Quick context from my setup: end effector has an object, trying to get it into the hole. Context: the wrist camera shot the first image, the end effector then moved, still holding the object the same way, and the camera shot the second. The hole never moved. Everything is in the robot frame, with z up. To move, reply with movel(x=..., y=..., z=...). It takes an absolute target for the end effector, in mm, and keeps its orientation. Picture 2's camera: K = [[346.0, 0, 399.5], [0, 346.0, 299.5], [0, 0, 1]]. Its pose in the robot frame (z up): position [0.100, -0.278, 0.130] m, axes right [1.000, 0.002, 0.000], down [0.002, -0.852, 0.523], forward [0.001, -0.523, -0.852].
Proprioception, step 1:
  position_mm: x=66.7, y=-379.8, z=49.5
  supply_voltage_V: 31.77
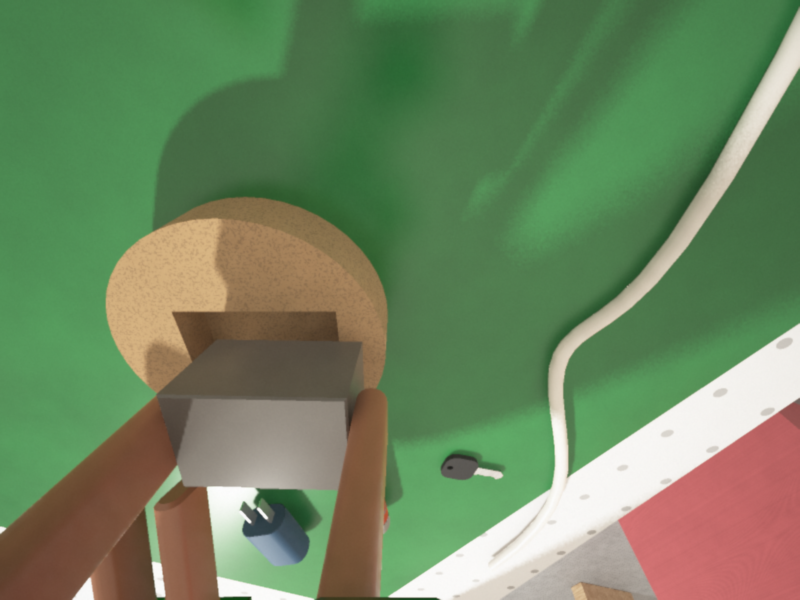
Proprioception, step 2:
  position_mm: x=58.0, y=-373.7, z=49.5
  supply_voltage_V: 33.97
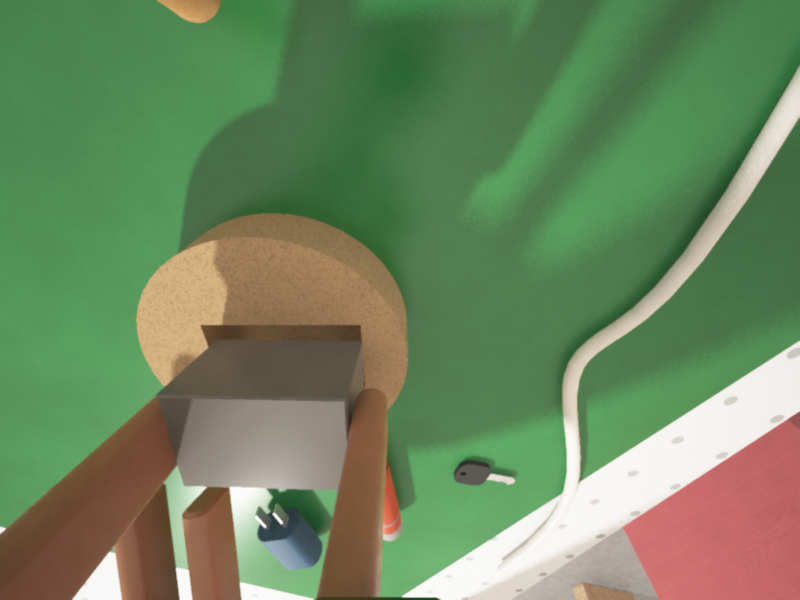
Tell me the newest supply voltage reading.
33.97 V
